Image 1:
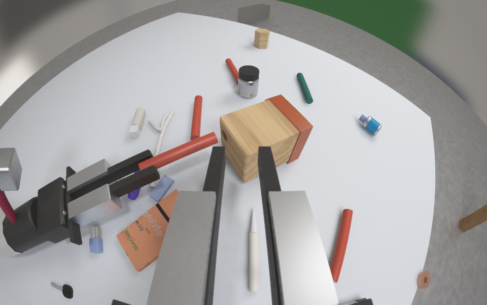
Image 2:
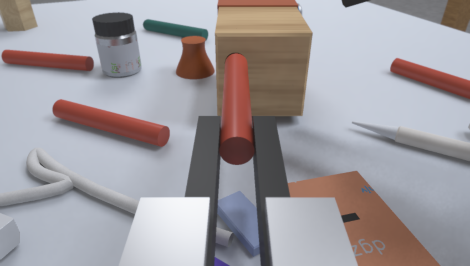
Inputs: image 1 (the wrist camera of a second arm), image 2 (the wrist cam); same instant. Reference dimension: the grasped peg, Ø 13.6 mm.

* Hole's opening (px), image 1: [224, 135]
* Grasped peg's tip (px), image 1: [215, 137]
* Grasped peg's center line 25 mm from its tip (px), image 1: [194, 145]
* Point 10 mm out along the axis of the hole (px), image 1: [216, 138]
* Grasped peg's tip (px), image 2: [236, 64]
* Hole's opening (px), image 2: [235, 62]
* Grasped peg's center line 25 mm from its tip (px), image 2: [236, 81]
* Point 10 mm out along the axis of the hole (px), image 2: [235, 69]
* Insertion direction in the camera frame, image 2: [0.00, -0.54, 0.84]
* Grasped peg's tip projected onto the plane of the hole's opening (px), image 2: [236, 57]
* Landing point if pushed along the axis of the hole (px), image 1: [224, 133]
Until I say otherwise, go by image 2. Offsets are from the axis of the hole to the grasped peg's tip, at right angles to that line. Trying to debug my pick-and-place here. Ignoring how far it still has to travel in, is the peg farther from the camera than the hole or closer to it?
Closer
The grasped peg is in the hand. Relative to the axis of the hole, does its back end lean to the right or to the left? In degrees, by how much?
0 degrees
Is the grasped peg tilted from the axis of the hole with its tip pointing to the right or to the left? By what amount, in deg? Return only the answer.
0 degrees
